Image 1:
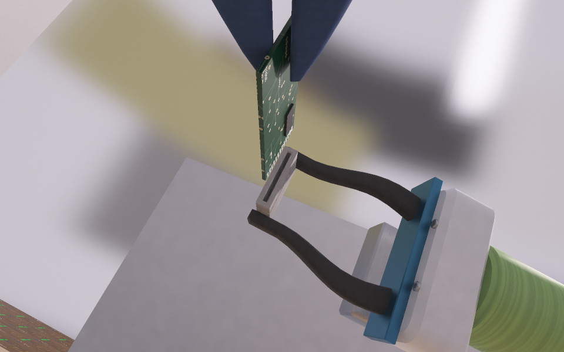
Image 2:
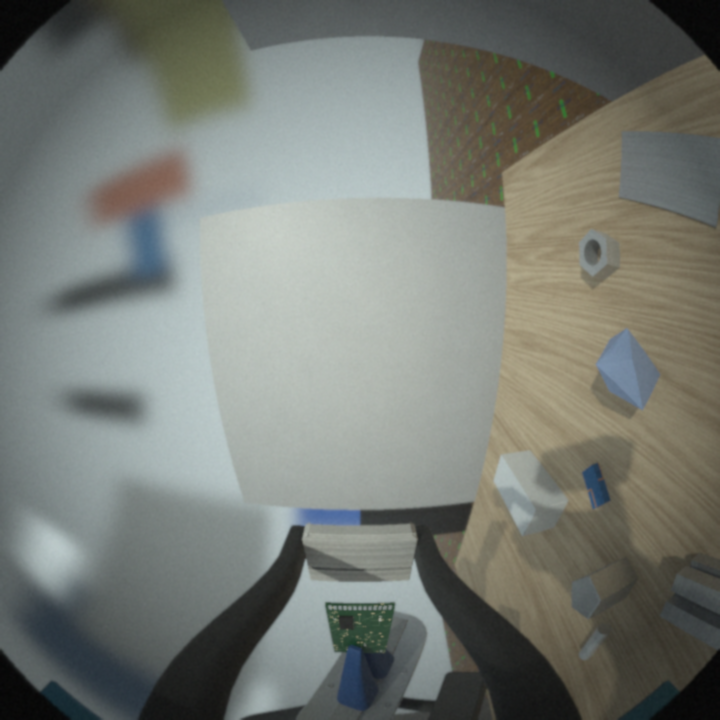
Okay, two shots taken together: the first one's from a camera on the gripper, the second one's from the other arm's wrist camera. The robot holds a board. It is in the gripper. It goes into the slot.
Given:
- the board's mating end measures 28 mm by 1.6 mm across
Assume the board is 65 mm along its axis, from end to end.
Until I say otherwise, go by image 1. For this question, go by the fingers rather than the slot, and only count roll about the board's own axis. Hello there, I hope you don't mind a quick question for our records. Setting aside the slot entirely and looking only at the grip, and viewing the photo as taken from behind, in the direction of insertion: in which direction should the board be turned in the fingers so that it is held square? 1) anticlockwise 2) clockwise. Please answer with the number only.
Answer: 1

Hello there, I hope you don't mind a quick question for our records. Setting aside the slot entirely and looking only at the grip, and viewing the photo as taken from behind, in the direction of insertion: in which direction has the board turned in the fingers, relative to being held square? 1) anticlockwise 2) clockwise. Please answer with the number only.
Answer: 2
